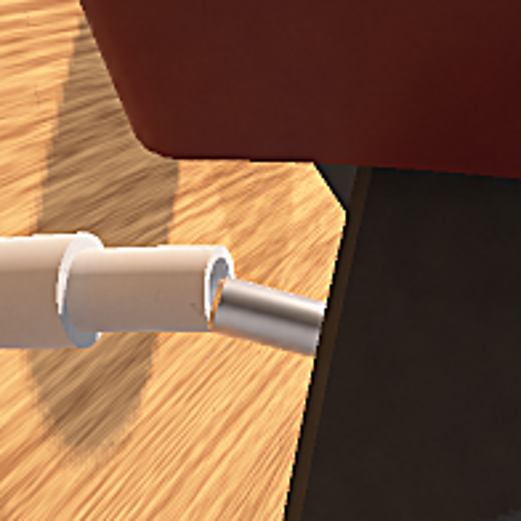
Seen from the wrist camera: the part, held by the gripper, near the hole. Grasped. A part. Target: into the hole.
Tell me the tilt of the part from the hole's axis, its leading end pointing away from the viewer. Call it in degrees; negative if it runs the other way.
-19
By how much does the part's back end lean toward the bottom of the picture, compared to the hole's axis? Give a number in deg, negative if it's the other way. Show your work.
Leading end at (213, 302)
10 mm back along its center line: (302, 325)
If it were straight, that would be at (303, 304)
The difference has a component of 22.2 px toward the bottom of the picture
At about 9.34 px/mm, that's 22.2 / 9.34 = 2.4 mm
Its back end leans asin(2.4 / 10) = 14° that way, so its leading end points toward the top of the picture
=> 14
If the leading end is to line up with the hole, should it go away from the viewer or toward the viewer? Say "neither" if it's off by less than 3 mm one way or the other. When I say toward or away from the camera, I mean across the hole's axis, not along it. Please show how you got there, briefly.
Leading end at (213, 302), hole at (220, 288)
Gap along the axis ≈ 2.5 mm
Pushed straight in, it lands at (191, 302)
Its miss has a component of 27.8 px toward the viewer
Scale that way ≈ 3.24 px/mm
Offset = 27.8 / 3.24 = 8.6 mm
=> Away
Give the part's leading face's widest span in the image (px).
47 px
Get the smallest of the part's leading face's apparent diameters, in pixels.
1 px
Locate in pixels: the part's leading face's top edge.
(219, 280)
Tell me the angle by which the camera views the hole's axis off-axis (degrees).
70 degrees
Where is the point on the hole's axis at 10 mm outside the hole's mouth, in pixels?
(303, 289)
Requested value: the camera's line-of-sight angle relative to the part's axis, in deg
89 degrees
